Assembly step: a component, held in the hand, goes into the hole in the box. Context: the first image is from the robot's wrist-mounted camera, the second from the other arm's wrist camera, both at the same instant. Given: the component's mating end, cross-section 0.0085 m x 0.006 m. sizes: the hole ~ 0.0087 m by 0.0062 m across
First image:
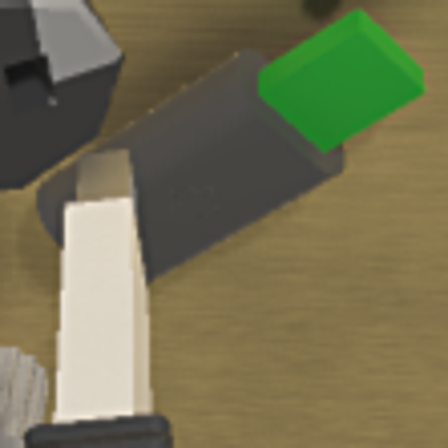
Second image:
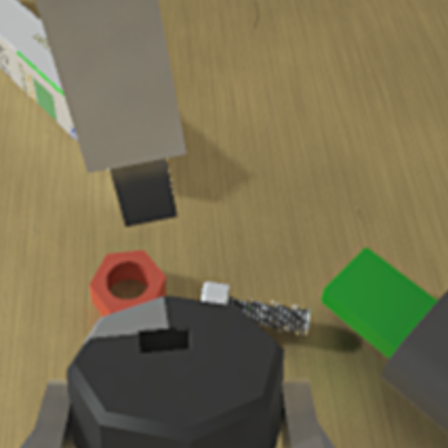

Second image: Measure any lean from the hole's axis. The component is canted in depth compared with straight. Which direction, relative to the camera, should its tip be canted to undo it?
Toward the camera
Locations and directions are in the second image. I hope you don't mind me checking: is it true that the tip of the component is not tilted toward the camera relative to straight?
Yes
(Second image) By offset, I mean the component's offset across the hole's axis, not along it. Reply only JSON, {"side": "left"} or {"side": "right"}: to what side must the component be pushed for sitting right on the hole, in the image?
{"side": "right"}
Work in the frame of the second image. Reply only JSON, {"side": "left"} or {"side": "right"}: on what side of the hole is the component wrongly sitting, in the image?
{"side": "left"}
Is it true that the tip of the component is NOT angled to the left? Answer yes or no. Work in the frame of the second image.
yes
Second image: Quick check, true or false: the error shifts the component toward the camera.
False
